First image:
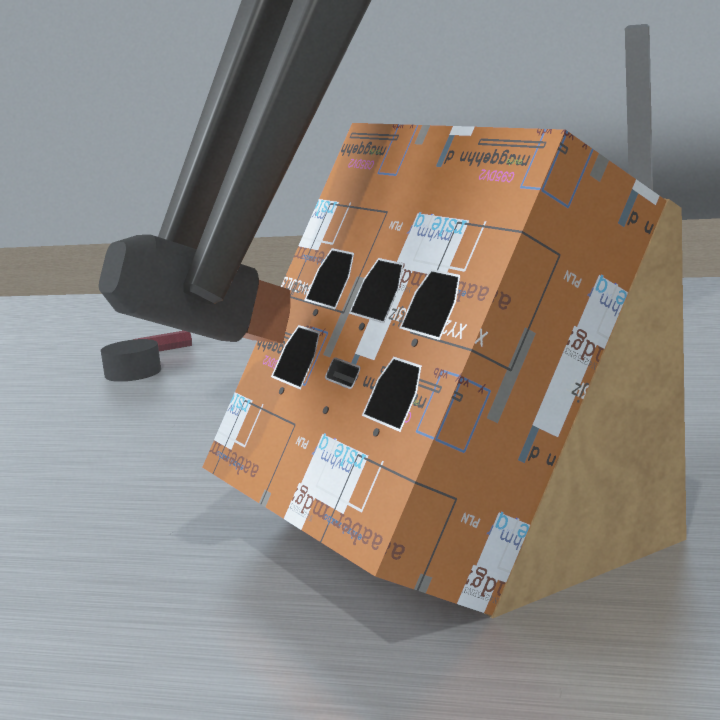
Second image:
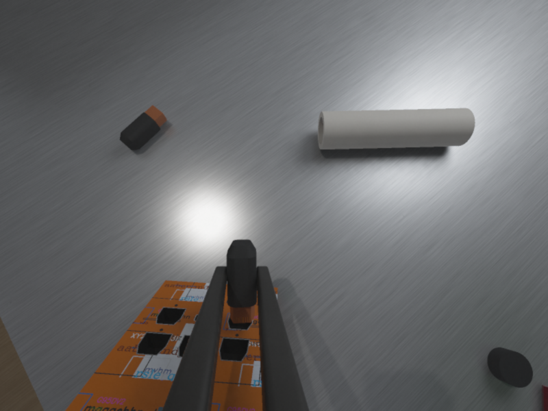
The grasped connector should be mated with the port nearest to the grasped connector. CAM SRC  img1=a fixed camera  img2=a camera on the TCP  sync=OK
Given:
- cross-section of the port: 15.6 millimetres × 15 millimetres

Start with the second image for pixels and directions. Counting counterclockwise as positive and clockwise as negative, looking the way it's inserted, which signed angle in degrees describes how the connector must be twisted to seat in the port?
-8°

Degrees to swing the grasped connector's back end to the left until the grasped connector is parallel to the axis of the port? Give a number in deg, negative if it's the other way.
-1

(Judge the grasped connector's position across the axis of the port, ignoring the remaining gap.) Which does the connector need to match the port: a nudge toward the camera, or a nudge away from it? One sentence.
It needs a nudge away from the camera.

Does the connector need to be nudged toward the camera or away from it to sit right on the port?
Away from it

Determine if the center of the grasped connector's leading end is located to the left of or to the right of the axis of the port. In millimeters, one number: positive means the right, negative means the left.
1.4

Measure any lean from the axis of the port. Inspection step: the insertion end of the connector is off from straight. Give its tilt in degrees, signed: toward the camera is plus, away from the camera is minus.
8°
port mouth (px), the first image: [297, 355]
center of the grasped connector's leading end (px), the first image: [274, 315]
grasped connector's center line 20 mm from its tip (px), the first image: [210, 296]
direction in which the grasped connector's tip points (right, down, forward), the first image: [0.78, 0.22, 0.59]
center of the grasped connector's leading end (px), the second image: [242, 316]
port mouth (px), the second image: [240, 320]
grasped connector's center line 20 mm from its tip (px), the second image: [242, 286]
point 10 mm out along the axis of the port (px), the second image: [240, 308]
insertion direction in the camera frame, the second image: [-0.05, 0.95, 0.30]
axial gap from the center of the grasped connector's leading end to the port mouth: 10.1 mm
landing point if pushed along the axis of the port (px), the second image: [242, 329]
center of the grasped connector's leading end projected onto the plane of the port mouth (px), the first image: [303, 329]

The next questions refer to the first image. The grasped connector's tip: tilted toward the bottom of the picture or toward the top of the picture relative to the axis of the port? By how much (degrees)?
7° up

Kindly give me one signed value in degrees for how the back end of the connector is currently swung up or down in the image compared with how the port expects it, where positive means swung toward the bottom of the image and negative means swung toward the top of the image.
+7°

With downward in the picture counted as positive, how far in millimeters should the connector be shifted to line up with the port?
+7.1 mm
